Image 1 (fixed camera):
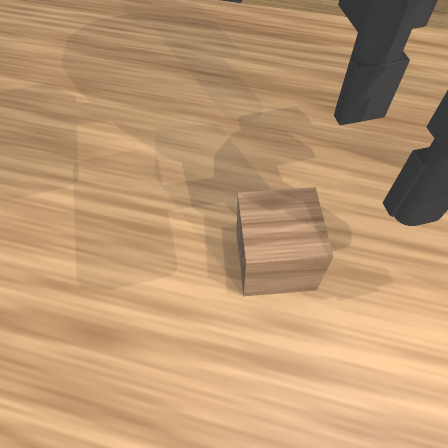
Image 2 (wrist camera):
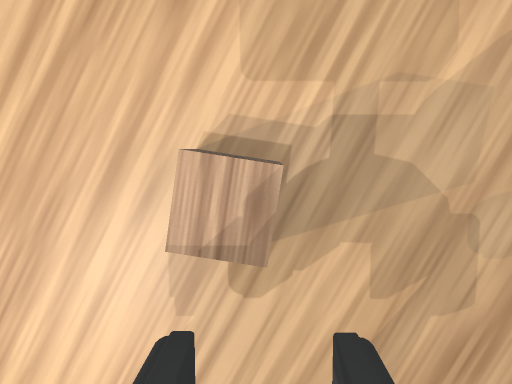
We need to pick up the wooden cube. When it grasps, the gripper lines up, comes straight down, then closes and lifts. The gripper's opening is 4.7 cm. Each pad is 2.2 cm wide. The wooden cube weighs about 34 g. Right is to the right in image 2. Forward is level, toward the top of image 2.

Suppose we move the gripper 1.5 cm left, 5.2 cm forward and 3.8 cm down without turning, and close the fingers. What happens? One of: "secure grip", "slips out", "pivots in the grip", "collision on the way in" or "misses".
secure grip

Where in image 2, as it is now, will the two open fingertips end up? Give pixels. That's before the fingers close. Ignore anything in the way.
(173, 201) and (284, 201)
